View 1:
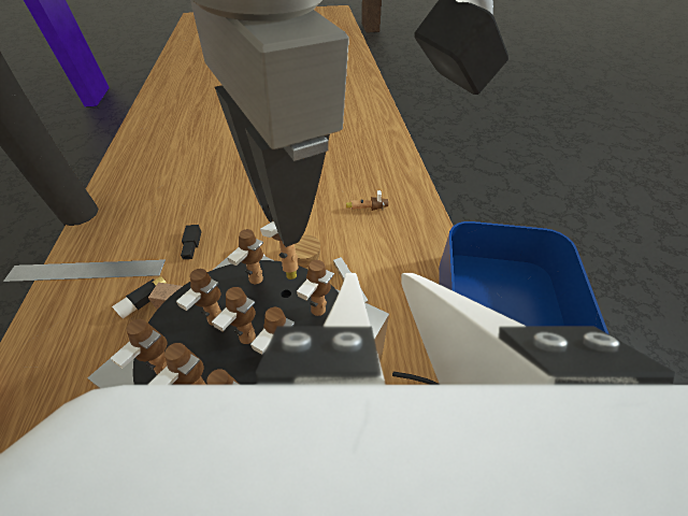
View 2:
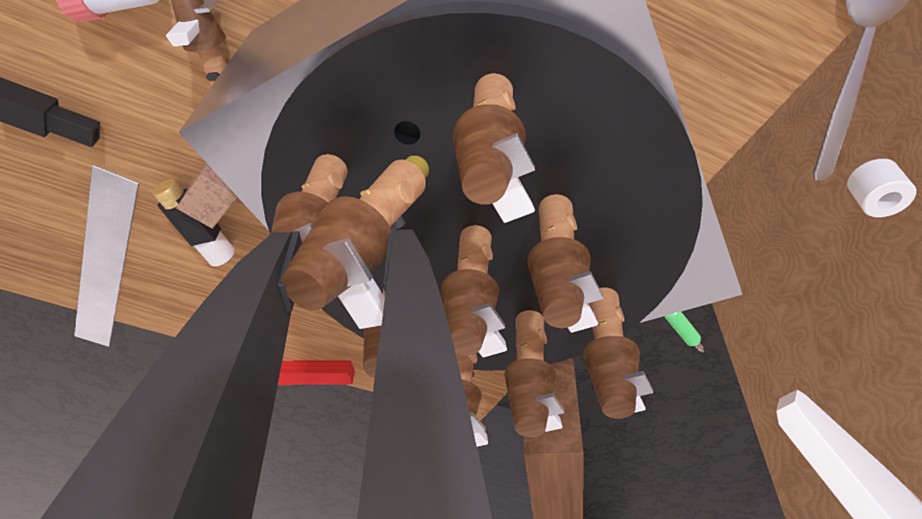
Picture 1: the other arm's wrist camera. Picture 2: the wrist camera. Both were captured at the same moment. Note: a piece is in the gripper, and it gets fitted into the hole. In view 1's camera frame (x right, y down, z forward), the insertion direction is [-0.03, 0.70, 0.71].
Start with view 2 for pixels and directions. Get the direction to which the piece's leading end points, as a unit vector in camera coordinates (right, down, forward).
[0.35, -0.56, 0.75]
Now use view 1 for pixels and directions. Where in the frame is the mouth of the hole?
(286,293)
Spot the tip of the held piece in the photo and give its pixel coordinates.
(291,276)
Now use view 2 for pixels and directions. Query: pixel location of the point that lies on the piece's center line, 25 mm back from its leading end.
(376,211)
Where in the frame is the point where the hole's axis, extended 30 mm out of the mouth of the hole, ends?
(390,186)
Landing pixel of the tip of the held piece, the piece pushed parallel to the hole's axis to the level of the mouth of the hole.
(429,123)
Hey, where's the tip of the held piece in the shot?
(417,167)
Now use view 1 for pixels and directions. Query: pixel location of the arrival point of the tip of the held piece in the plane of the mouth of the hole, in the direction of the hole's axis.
(294,298)
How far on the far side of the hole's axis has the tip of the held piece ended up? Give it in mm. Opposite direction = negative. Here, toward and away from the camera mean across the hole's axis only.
-5.4
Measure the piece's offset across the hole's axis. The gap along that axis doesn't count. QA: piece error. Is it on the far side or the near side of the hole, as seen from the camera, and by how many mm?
Near side, 5.4 mm
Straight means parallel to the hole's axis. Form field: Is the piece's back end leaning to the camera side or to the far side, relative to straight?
The back end leans 16° to the far side.
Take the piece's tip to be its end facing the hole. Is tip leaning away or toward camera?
toward
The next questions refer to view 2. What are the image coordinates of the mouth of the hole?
(407,133)
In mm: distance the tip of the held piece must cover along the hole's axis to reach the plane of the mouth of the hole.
25.4 mm
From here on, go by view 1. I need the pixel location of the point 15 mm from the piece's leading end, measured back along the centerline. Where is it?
(289,259)
